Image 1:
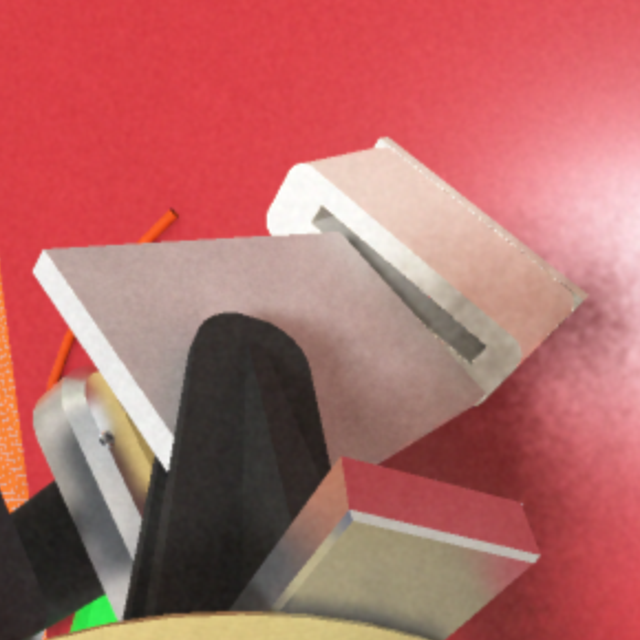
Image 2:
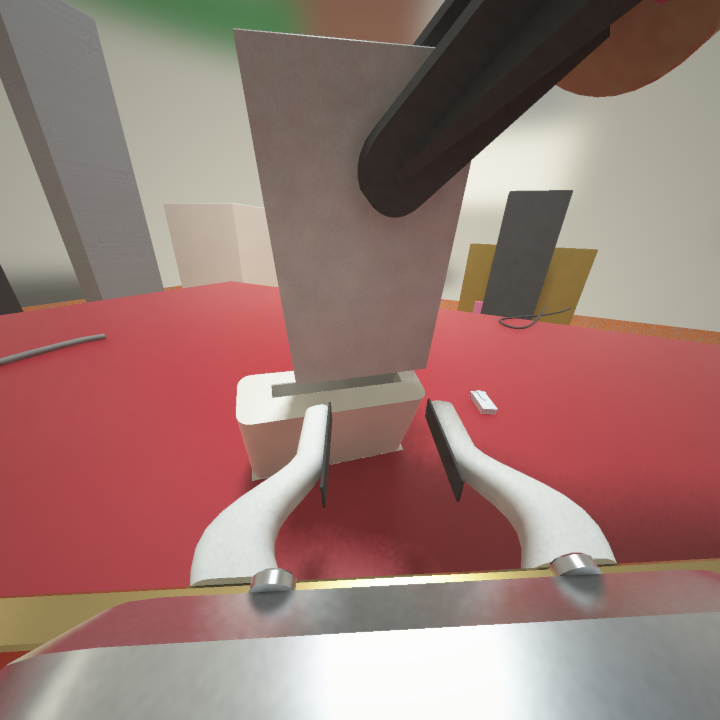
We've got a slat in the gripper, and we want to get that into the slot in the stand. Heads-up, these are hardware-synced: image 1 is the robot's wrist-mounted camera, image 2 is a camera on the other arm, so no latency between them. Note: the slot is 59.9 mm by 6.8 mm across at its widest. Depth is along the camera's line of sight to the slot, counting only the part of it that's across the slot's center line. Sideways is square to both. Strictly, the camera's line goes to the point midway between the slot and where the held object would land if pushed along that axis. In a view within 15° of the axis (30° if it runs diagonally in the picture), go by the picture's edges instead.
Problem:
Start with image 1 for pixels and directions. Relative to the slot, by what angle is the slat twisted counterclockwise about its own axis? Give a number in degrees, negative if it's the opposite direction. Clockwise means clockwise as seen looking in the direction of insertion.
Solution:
-4

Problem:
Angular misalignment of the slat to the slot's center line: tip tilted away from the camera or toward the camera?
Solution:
away

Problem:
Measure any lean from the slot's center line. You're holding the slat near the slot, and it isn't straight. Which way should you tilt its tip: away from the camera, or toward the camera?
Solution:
toward

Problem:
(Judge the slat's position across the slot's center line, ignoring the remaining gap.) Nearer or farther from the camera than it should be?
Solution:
nearer

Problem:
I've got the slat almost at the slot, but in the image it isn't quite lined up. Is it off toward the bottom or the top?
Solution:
bottom

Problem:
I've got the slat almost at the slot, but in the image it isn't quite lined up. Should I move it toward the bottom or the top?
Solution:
top

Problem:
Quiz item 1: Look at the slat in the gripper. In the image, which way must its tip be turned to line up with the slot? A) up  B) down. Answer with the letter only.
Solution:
A

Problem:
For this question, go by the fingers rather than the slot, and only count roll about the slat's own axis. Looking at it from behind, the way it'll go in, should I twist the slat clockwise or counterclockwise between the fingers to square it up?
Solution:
counterclockwise

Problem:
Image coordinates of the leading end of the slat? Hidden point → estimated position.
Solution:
(402, 315)

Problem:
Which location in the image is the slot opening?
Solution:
(392, 281)

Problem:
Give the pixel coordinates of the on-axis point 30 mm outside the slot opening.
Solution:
(335, 311)

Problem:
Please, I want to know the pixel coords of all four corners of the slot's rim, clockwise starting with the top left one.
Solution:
(320, 204), (485, 346), (469, 363), (309, 223)

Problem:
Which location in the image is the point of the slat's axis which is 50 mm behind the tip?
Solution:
(296, 344)

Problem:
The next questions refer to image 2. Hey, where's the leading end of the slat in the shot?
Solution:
(362, 372)

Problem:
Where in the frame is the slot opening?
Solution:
(340, 383)

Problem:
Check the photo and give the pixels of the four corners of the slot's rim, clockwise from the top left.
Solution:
(271, 385), (396, 371), (401, 381), (272, 397)

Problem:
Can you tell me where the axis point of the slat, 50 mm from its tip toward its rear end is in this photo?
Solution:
(365, 259)

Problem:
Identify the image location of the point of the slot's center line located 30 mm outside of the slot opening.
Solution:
(347, 331)

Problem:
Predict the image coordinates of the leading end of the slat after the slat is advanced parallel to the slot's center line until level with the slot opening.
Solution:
(360, 383)

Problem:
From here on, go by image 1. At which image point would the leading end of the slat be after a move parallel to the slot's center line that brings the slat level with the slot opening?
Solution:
(414, 307)
